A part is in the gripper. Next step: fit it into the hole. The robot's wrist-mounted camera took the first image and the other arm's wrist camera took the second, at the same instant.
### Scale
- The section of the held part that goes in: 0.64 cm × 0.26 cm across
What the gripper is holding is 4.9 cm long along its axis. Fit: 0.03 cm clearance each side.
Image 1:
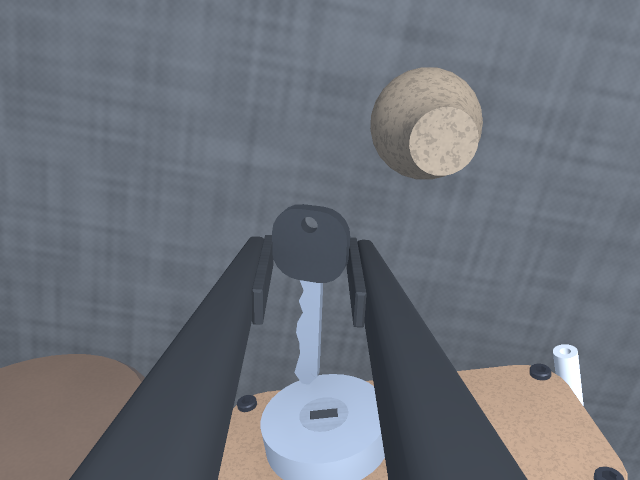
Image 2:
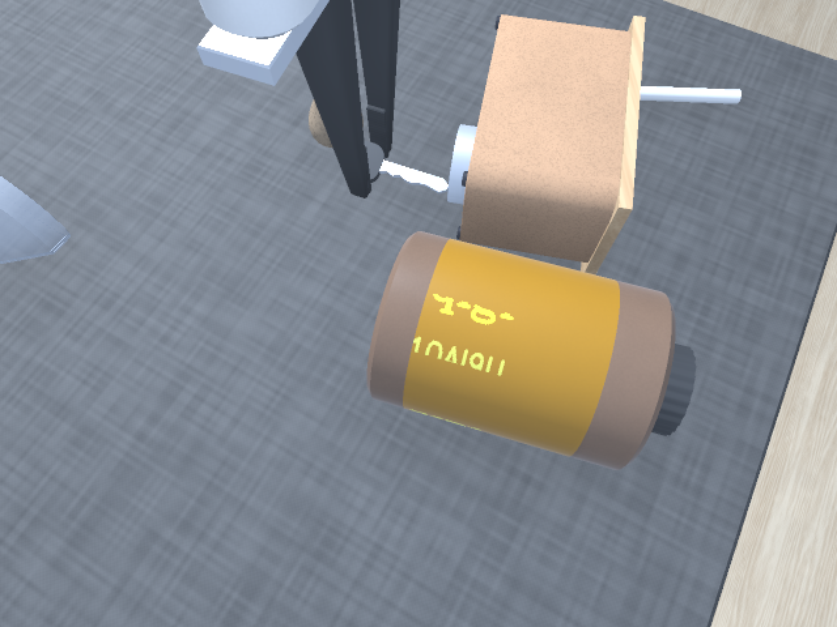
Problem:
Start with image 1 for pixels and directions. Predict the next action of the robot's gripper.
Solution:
Swing the part's tail end 9.2 deg to the left, pivoting on its tip. Twist it 15.7 deg anticlockwise, as seen from its tail end. Move the part 3.0 mm to the right and 12.1 mm toward the viewer. Then guide it straight in.
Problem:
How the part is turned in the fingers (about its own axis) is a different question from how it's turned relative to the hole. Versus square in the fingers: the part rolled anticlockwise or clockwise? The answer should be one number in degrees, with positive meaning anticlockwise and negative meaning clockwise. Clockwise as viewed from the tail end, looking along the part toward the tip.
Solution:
-15.7
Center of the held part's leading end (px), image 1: (306, 381)
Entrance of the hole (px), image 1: (323, 413)
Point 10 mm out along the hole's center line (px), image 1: (318, 381)
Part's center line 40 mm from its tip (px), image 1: (310, 245)
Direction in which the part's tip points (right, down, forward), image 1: [-0.03, 0.92, 0.39]
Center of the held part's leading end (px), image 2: (447, 188)
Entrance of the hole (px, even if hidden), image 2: (454, 163)
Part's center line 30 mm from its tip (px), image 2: (383, 168)
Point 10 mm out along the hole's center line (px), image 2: (431, 160)
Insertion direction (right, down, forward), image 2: [0.98, 0.18, -0.09]
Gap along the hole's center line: 1.6 mm
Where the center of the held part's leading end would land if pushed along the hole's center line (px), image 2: (451, 189)
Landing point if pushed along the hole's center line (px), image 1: (307, 386)
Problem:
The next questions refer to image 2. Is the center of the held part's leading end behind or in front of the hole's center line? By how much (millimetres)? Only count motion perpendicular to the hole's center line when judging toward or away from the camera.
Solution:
Behind, 6.7 mm
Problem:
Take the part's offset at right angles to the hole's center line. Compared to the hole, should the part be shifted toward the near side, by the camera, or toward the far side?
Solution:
Toward the near side, 6.7 mm.
